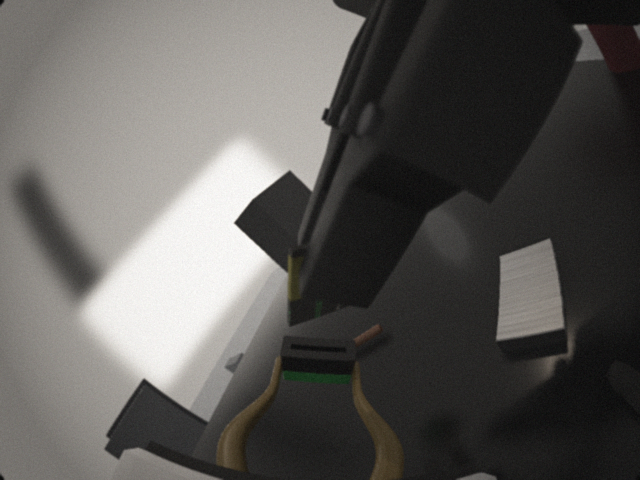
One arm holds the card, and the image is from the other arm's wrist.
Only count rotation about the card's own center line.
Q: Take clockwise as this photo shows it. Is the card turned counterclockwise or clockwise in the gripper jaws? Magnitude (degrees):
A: Counterclockwise, 23°
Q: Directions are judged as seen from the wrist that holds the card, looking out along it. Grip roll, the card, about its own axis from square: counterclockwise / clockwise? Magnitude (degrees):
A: Counterclockwise, 23°
